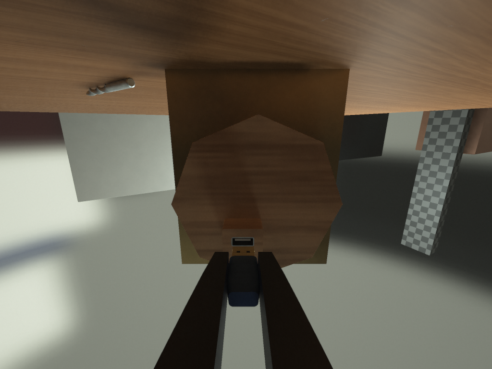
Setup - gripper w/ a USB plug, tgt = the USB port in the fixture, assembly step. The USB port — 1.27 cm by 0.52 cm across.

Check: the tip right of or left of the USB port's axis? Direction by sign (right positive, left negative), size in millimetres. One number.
0.3
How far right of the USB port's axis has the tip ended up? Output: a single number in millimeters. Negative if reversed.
0.3
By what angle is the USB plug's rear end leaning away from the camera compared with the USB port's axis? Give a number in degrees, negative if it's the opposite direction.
0
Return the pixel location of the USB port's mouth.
[242, 241]
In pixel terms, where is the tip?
[243, 249]
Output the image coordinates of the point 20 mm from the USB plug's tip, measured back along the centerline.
[243, 272]
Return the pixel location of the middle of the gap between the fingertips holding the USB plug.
[243, 264]
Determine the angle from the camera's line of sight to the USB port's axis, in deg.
30
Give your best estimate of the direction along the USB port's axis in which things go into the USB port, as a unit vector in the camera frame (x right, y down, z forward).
[0.00, -0.27, 0.96]
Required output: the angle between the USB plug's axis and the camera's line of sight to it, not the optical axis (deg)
32
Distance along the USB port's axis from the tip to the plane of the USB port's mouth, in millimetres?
8.5 mm
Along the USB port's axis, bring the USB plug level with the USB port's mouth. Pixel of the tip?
[243, 241]
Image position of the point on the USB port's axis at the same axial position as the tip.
[242, 249]
